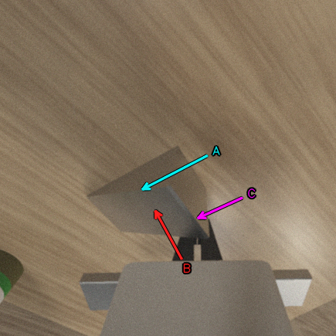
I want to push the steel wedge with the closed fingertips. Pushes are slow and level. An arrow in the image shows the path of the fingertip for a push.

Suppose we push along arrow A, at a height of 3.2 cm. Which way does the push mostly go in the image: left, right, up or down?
left

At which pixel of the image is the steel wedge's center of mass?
[156, 198]

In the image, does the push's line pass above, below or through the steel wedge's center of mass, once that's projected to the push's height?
Above it

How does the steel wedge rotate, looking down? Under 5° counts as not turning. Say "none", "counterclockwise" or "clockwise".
counterclockwise
